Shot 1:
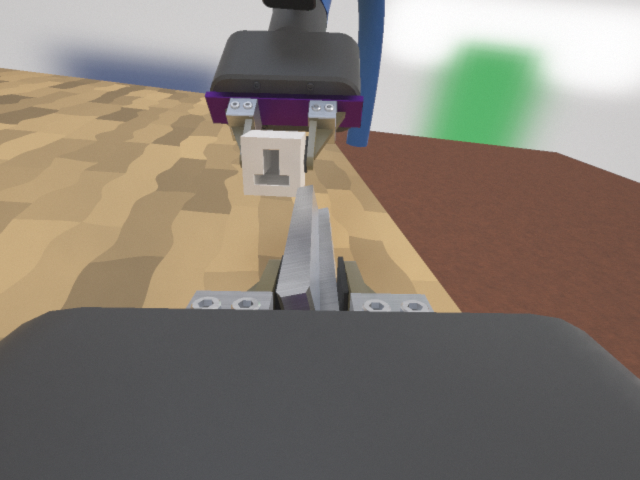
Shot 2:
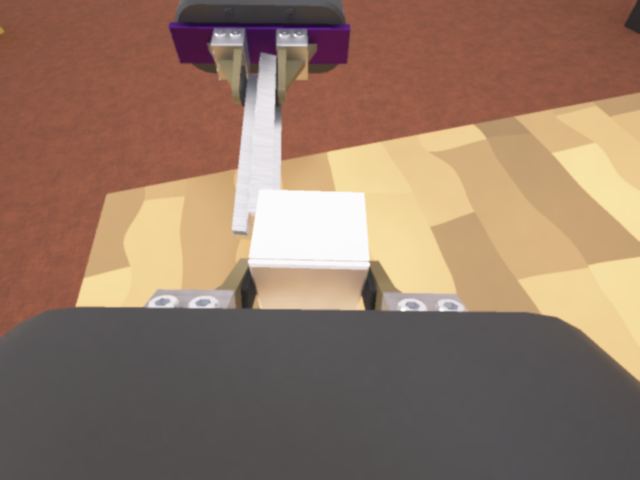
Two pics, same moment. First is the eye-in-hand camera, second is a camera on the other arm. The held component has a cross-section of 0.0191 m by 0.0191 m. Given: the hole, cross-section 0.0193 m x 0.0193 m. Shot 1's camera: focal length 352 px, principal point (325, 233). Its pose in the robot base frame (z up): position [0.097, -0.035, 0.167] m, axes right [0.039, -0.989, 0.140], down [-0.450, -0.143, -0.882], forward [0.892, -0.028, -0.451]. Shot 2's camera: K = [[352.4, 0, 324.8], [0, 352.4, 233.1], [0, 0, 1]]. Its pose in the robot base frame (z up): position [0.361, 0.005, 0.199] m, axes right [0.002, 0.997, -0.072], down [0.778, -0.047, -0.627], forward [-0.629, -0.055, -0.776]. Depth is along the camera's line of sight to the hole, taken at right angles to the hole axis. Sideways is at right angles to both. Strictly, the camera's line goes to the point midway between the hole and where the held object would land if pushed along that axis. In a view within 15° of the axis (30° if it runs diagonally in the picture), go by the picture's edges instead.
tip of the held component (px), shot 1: (309, 202)
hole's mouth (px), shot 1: (271, 167)
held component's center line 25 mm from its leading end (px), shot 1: (308, 217)
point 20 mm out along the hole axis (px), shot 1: (263, 177)
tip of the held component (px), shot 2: (257, 229)
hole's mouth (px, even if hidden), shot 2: (311, 223)
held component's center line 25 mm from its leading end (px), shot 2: (259, 181)
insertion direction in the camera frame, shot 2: [-0.01, 0.81, -0.59]
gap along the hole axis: 9 mm
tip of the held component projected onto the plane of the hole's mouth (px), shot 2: (254, 247)
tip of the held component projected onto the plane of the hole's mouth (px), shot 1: (310, 197)
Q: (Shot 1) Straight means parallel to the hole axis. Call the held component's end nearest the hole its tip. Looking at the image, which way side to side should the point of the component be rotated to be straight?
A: Right
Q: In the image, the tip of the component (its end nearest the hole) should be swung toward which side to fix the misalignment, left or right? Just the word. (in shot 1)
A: right
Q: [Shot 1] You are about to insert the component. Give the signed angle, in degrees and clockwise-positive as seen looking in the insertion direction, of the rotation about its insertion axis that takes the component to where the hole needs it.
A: +13°
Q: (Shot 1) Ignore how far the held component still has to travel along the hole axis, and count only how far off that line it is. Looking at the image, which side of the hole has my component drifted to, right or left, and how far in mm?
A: Right, 26 mm
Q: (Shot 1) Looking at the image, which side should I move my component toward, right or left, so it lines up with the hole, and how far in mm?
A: Left, 26 mm
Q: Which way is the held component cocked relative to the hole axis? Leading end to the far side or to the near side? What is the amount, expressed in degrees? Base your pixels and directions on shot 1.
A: 4° to the far side
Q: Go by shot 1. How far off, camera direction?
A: 5 mm too far from the camera.
